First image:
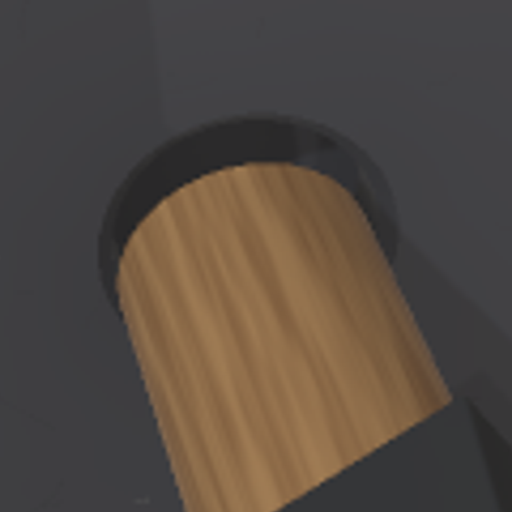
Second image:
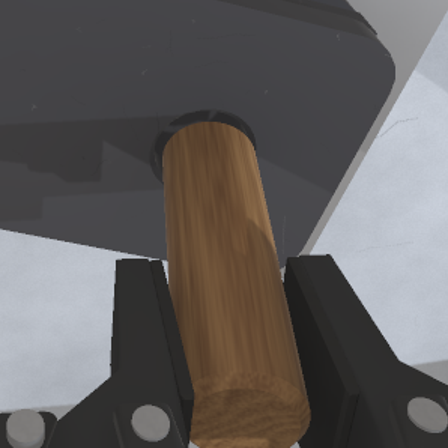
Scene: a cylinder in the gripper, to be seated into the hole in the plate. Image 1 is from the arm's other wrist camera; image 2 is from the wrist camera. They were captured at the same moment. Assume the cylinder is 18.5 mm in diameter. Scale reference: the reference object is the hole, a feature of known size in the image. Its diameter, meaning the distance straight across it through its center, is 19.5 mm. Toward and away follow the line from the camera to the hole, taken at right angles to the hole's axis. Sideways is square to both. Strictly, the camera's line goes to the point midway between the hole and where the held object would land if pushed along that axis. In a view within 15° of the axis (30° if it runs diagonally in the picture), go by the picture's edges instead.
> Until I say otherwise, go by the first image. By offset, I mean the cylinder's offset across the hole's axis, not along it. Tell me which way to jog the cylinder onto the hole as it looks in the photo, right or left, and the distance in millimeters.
Right, 0.8 millimeters

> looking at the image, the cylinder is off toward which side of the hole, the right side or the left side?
the left side

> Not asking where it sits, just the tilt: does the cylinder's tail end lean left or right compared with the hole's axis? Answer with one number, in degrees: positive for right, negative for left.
3

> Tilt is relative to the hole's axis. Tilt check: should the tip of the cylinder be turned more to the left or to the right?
right

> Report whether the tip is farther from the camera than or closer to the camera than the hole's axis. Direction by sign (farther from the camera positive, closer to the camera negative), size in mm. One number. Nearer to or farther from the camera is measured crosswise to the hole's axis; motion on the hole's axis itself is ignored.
-0.5

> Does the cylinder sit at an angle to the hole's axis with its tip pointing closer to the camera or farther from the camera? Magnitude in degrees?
Closer, 7°

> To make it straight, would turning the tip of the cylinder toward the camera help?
No
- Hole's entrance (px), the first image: (248, 244)
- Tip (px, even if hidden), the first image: (239, 252)
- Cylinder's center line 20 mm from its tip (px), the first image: (319, 457)
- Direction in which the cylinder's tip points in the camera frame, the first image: [-0.15, -0.48, 0.86]
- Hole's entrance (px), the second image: (202, 153)
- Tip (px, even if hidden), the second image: (208, 154)
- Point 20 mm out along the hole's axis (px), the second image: (226, 221)
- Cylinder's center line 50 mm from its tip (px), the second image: (235, 362)
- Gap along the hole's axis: 1.2 mm
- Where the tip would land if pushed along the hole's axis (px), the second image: (206, 150)
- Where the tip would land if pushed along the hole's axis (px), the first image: (236, 242)
